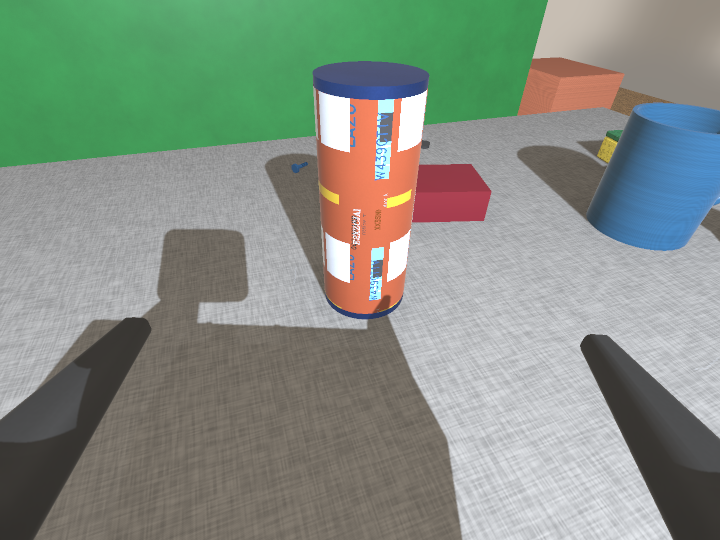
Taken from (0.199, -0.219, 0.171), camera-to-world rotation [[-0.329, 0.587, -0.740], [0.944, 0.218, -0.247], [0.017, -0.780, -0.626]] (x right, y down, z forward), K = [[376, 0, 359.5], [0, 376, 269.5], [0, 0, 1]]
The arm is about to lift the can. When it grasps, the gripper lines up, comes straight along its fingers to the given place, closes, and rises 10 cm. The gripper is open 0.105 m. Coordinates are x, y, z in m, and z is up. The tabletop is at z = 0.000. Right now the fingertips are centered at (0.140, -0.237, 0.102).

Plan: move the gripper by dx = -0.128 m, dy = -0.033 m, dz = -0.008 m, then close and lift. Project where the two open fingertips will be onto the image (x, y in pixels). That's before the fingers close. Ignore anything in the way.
(283, 152) and (481, 158)

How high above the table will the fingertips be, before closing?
0.094 m

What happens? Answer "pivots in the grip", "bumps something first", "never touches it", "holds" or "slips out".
holds

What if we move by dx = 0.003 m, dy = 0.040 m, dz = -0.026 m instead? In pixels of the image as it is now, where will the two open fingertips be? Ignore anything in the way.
(301, 442) and (719, 460)

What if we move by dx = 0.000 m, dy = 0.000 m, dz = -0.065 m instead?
(211, 452) and (509, 464)
